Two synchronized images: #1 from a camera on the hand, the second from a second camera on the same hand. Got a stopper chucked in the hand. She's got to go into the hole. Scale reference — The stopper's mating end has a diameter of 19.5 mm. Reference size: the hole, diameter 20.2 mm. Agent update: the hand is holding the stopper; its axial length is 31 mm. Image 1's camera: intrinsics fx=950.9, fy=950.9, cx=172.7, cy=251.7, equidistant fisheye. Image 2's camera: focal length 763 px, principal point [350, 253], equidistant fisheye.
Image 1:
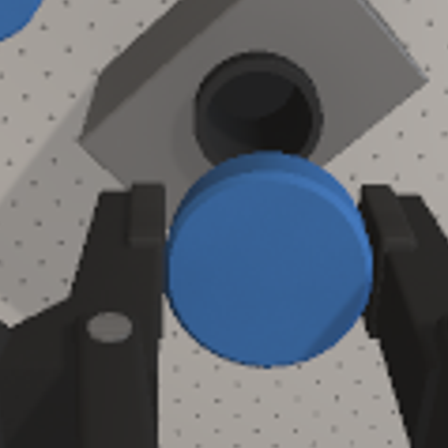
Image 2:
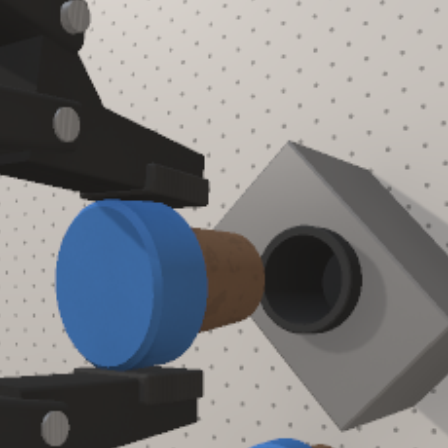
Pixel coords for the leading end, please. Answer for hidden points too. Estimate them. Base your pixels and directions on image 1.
[267, 204]
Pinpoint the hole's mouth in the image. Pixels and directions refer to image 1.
[258, 122]
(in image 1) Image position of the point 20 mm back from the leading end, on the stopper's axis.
[267, 247]
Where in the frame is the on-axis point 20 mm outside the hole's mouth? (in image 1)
[266, 164]
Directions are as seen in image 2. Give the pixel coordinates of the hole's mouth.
[301, 279]
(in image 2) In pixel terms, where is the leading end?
[230, 277]
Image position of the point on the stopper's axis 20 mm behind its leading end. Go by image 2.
[150, 283]
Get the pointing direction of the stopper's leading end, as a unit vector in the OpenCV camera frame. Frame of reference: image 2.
[0.55, -0.02, 0.84]
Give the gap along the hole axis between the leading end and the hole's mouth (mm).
31
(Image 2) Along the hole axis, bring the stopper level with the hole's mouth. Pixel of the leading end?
[309, 281]
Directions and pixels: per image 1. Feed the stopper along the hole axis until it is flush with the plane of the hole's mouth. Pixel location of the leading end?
[255, 133]
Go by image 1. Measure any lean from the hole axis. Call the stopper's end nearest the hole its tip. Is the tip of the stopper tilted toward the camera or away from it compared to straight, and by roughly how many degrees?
Away from the camera, 9°
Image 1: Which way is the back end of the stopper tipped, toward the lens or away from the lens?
Toward the lens
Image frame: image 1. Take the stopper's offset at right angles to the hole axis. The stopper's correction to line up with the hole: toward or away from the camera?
Toward
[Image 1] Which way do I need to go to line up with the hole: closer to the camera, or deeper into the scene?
Closer to the camera.
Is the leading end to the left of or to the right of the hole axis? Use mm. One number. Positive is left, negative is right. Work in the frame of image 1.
1
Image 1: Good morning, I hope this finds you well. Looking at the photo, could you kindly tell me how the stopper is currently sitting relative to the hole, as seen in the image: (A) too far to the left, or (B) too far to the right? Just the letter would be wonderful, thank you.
A
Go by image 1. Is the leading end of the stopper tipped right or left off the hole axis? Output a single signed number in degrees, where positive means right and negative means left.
3
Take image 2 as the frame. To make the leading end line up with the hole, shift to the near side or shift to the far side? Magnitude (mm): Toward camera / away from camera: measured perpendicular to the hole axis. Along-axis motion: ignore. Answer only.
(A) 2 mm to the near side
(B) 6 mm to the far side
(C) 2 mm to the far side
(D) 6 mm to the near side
C
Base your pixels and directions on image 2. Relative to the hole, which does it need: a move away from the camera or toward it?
away
